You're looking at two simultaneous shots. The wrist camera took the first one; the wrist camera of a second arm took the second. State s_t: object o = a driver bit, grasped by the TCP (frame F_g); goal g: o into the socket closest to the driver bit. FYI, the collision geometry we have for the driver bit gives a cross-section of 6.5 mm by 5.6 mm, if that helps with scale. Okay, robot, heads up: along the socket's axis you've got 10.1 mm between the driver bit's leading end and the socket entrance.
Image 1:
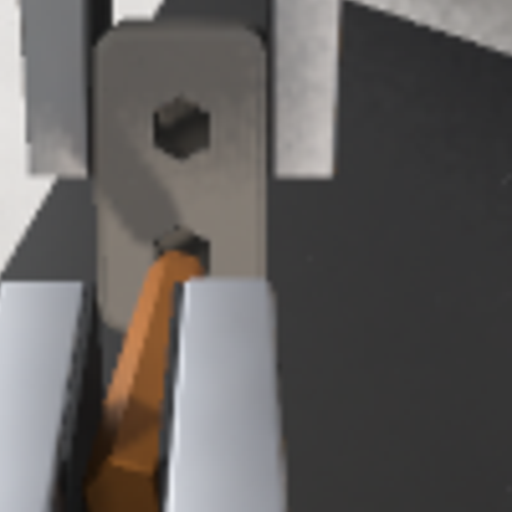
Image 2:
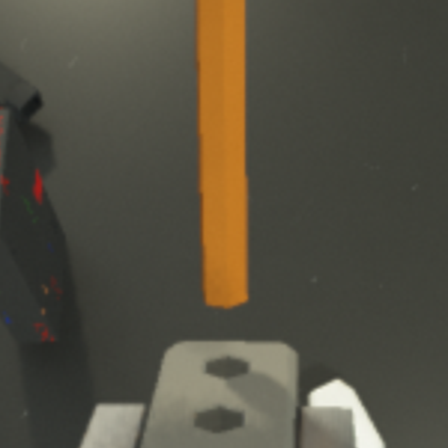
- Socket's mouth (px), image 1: (182, 258)
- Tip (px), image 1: (177, 277)
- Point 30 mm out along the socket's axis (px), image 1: (166, 322)
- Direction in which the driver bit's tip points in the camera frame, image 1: [-0.04, -0.26, 0.97]
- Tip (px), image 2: (224, 299)
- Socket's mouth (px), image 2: (226, 365)
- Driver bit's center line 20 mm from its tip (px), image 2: (221, 158)
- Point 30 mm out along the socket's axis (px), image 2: (221, 159)
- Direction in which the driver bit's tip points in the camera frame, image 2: [-0.02, 0.85, 0.52]
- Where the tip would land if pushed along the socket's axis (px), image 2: (226, 365)
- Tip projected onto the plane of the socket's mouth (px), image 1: (182, 258)
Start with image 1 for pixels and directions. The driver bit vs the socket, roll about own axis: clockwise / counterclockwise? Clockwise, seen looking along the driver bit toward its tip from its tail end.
Counterclockwise
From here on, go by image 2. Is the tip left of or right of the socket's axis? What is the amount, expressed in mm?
0.0 mm
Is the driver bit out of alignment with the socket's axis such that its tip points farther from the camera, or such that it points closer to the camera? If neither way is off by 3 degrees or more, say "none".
none
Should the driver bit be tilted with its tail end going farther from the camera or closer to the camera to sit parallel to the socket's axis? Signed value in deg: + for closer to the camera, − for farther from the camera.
0
